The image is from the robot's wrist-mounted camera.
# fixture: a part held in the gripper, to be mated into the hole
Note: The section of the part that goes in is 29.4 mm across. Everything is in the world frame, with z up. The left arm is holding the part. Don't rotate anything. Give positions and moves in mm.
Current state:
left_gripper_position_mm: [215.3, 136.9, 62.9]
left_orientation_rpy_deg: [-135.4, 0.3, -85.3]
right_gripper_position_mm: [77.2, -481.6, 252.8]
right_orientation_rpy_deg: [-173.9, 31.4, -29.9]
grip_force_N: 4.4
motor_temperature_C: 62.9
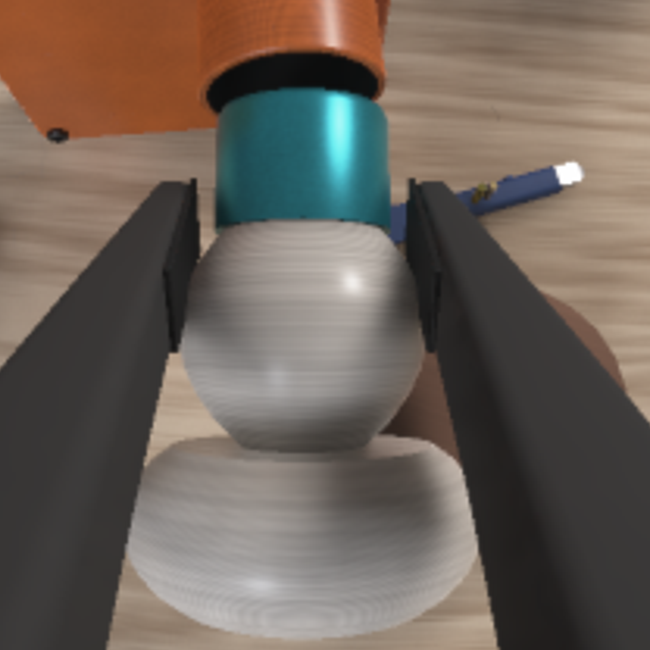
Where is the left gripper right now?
[215.3, 136.9, 62.9]
